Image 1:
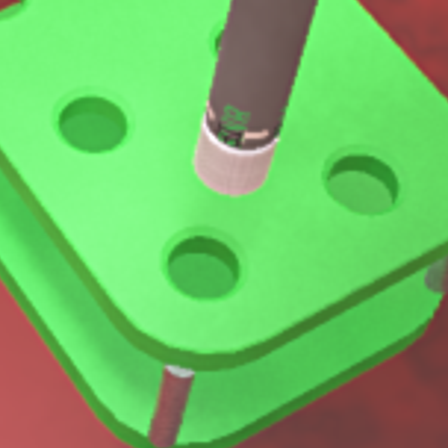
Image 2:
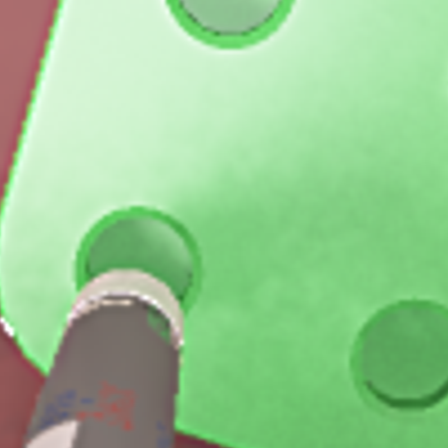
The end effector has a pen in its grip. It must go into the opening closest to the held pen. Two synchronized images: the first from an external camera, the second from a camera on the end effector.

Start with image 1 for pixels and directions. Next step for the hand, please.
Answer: It's lined up and straight, so push it straight in.

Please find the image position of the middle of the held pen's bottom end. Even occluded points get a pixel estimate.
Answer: (230, 167)

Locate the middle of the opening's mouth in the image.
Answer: (204, 263)

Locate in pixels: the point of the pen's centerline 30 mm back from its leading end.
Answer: (263, 39)

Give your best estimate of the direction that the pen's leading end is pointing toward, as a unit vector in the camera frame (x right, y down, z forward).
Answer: [-0.03, 0.58, 0.81]

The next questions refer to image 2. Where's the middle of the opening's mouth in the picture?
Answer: (138, 272)

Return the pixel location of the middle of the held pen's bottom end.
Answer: (126, 325)

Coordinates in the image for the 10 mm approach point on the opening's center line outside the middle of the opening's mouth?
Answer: (134, 289)

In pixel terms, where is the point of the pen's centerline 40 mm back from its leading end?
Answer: (101, 437)

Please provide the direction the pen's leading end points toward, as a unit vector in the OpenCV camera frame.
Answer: [0.00, -0.35, 0.94]

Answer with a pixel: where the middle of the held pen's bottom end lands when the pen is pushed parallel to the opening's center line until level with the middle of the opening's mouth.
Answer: (138, 273)

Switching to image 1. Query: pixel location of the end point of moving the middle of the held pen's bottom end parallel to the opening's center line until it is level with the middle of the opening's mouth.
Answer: (205, 264)
